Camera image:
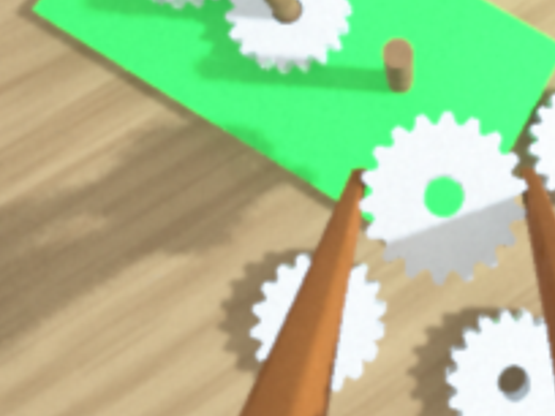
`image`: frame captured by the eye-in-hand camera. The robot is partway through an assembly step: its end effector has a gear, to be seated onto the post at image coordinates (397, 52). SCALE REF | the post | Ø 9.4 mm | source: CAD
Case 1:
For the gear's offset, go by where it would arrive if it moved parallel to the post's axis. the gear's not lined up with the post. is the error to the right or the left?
to the right
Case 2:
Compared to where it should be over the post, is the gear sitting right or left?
right
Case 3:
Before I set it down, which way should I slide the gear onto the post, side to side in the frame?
Left
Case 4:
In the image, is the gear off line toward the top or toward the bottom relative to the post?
Toward the bottom
